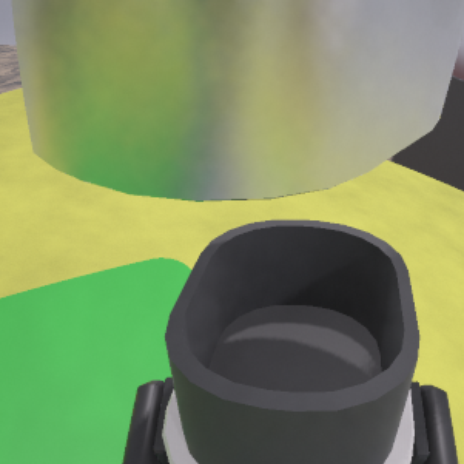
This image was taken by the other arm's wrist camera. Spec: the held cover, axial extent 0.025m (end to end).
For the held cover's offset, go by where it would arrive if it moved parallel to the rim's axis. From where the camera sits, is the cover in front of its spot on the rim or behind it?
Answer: behind
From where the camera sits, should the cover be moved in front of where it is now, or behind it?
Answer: in front
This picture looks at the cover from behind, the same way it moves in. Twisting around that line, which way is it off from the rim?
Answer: Clockwise.
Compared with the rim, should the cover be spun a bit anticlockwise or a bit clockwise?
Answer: anticlockwise
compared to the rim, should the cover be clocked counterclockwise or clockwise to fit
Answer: counterclockwise
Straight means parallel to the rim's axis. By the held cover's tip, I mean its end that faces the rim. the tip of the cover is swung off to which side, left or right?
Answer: left
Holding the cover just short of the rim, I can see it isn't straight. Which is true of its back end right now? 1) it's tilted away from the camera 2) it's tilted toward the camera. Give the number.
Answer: 2
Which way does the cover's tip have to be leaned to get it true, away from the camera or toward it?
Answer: Toward
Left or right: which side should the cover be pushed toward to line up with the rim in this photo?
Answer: right
